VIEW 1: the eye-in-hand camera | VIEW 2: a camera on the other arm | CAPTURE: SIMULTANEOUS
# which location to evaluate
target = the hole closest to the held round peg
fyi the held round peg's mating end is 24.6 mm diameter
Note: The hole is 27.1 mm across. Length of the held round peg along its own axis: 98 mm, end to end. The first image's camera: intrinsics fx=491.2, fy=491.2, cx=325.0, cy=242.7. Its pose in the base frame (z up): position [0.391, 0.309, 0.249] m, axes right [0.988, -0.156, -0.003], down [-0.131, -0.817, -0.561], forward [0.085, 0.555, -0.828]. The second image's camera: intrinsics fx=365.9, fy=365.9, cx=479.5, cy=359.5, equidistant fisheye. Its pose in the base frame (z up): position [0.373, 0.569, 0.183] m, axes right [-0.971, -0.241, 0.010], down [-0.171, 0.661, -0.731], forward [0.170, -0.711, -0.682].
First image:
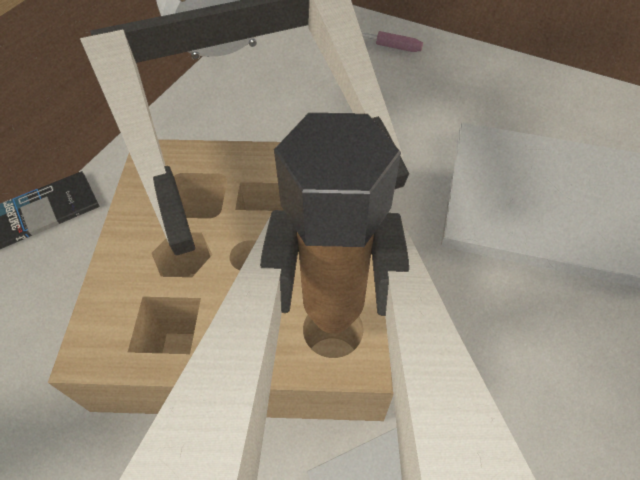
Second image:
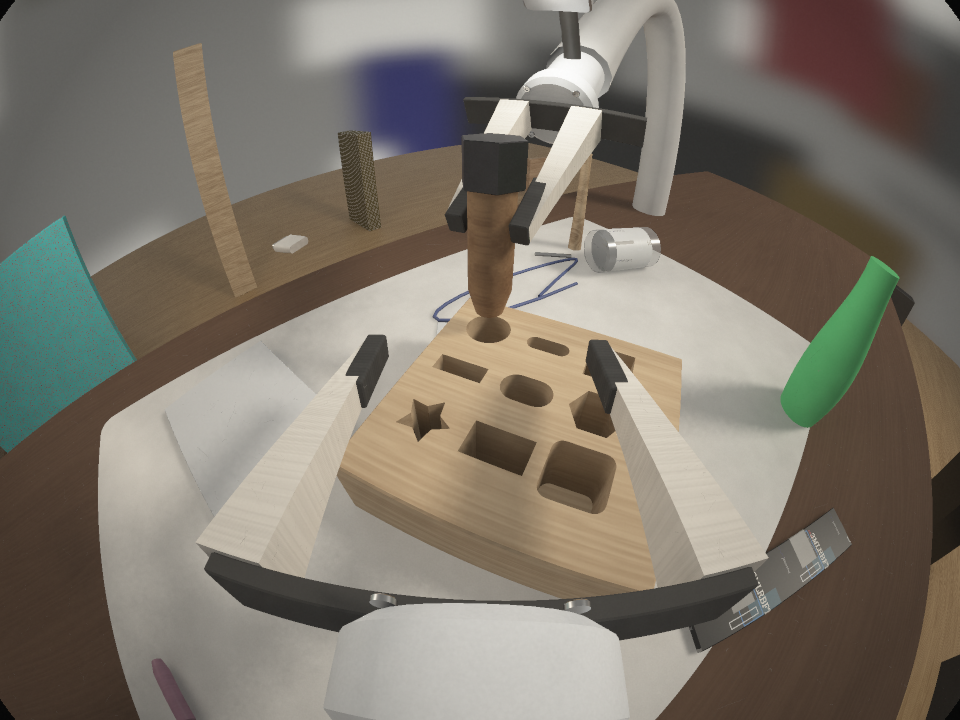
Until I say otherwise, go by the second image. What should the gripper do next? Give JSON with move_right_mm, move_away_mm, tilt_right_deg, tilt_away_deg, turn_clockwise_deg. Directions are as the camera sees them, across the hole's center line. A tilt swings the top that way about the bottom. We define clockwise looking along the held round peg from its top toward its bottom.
{"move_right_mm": -0.1, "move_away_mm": -0.1, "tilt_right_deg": 0, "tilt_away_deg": 0, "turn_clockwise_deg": 0}
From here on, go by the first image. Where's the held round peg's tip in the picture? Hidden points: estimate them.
(333,315)
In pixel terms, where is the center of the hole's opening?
(333,329)
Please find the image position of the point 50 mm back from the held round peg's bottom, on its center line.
(334,250)
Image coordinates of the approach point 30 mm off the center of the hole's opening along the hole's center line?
(333,297)
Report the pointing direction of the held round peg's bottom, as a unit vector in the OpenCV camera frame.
[0.00, 0.56, 0.83]
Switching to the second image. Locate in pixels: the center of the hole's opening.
(488,328)
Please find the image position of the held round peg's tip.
(489,309)
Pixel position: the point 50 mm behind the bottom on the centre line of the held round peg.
(491,229)
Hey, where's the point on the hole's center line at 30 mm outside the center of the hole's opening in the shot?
(489,286)
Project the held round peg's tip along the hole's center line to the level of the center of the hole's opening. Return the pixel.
(488,328)
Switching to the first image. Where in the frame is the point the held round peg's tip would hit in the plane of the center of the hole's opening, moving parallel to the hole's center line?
(333,329)
